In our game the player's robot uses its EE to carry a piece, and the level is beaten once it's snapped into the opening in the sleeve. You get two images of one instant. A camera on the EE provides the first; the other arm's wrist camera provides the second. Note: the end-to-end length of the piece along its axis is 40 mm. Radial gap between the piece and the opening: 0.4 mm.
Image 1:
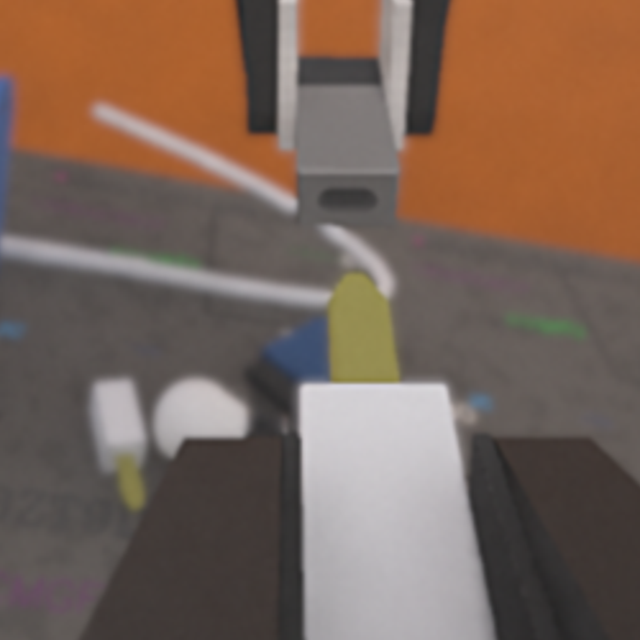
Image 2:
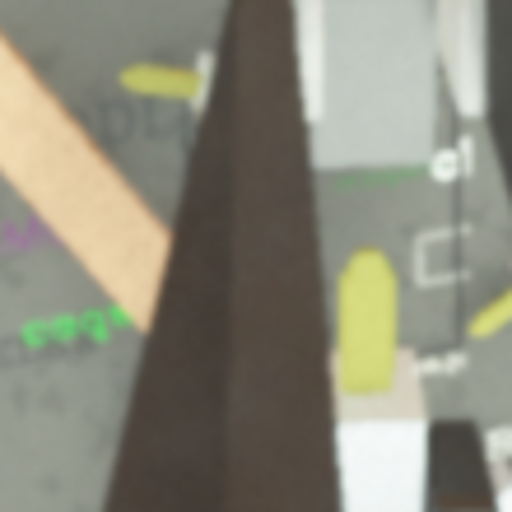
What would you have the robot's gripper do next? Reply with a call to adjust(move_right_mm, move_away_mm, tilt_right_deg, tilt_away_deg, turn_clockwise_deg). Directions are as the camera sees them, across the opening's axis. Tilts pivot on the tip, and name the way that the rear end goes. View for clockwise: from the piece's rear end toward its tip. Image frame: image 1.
adjust(-0.1, 0.3, 0, 0, 0)
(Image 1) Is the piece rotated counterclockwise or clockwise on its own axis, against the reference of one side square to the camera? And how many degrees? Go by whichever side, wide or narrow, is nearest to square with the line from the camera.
Clockwise, 7 deg
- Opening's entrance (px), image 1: [347, 200]
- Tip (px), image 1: [355, 277]
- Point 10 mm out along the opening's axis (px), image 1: [353, 265]
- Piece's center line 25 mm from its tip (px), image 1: [380, 538]
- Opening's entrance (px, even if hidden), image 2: [369, 143]
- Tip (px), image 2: [368, 250]
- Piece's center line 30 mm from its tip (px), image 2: [365, 483]
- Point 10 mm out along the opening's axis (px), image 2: [368, 231]
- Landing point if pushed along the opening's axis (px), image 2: [369, 145]
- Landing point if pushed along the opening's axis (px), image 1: [347, 198]
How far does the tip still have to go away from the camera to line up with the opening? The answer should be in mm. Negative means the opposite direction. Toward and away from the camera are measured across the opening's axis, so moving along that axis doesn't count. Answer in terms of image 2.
0.3
